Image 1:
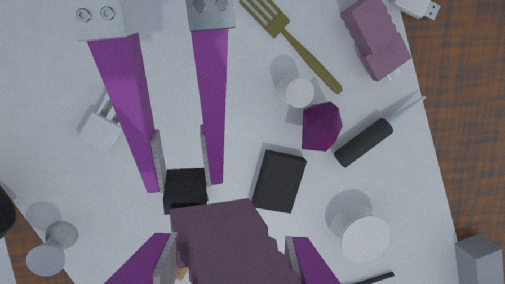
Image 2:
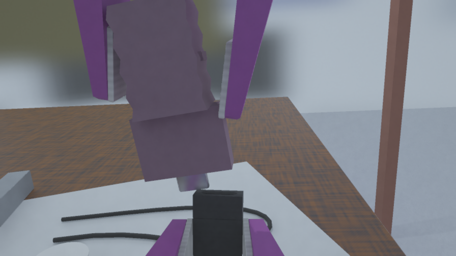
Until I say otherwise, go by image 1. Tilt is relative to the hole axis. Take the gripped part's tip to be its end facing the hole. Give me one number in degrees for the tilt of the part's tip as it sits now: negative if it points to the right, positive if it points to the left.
+9°

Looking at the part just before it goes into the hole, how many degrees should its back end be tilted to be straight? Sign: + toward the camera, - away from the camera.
-10°

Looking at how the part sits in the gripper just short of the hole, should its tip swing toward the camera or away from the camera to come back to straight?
Its tip should swing 10° toward the camera.

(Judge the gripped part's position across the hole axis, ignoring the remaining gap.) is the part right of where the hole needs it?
yes

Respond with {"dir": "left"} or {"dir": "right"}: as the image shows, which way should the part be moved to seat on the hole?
{"dir": "left"}

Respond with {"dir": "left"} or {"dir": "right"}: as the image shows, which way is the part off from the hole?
{"dir": "right"}
